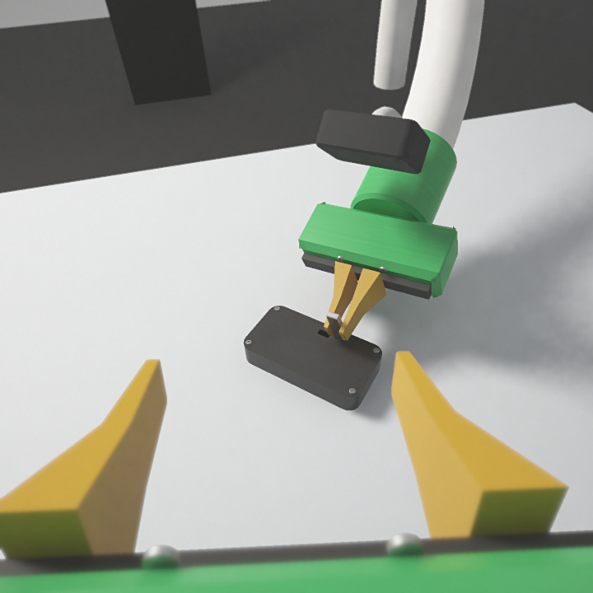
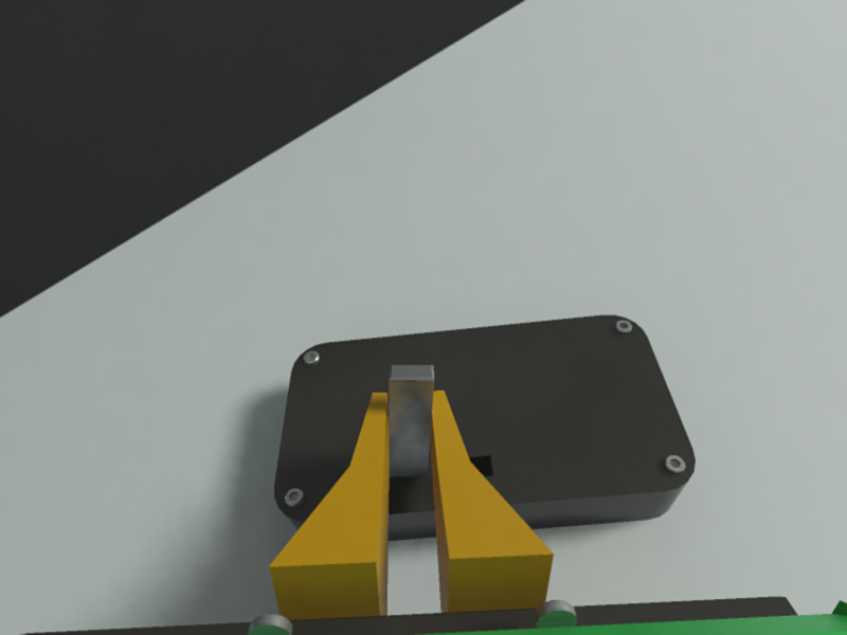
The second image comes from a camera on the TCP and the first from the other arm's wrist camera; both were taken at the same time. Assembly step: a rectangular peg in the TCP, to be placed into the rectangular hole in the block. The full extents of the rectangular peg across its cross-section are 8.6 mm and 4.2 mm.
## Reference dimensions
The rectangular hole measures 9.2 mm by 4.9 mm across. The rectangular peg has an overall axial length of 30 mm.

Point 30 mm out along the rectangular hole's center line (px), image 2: (465, 397)
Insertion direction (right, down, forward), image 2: [0.10, 0.64, 0.76]
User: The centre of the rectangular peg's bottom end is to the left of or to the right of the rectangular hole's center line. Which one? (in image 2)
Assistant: Left
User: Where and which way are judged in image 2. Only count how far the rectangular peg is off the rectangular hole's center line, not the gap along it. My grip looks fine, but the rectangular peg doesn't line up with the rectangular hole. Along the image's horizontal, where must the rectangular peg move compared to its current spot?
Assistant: To the right of it.
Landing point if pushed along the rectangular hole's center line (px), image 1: (341, 340)
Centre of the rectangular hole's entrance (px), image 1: (324, 333)
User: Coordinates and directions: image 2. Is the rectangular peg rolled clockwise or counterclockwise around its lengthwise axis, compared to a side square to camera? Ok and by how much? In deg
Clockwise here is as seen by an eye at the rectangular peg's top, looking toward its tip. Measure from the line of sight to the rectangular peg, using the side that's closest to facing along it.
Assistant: Counterclockwise, 2.4 degrees
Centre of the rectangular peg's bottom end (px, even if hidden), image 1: (341, 338)
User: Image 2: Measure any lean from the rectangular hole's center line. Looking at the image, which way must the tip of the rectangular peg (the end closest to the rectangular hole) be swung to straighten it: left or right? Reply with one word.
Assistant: right
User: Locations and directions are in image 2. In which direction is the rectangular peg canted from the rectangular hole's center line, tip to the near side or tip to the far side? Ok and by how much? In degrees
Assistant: Near side, 11.4 degrees
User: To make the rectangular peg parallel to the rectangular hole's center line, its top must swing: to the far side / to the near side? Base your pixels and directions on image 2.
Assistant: Near side
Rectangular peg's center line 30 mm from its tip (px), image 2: (411, 372)
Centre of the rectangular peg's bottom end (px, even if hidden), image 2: (407, 470)
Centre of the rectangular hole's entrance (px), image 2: (471, 467)
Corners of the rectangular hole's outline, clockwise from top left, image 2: (450, 458), (490, 455), (492, 475), (451, 478)
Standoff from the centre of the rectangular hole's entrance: 2 mm
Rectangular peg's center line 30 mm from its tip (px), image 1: (332, 315)
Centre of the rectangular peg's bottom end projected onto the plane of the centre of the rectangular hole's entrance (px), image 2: (409, 474)
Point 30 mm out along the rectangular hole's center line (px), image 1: (324, 306)
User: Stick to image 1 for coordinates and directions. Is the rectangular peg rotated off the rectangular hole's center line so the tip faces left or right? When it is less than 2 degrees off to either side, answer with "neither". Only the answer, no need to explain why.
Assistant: Right
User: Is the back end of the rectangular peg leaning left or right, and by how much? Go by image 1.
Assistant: Left, 13.5°
